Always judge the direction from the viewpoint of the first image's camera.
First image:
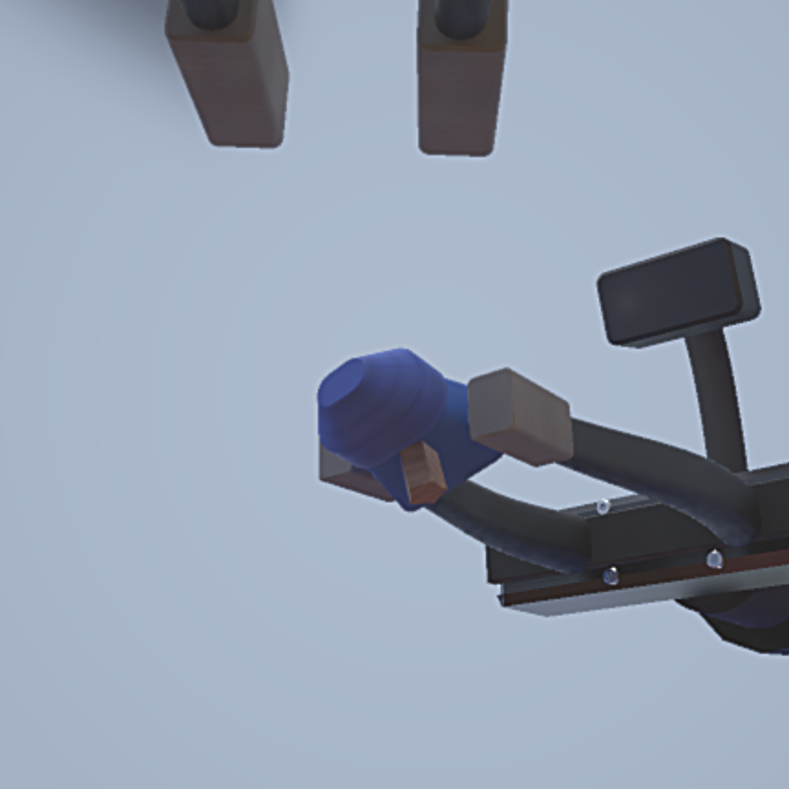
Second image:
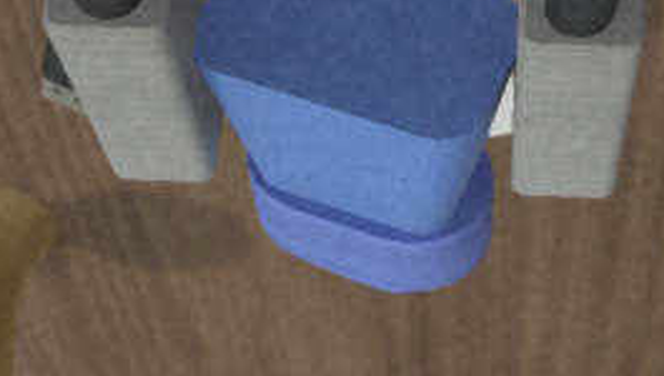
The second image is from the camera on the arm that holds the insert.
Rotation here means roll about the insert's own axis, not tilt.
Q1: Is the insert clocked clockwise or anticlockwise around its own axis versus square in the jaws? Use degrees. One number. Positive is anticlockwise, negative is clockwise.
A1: 19
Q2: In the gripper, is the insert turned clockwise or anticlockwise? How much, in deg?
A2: 19 deg anticlockwise
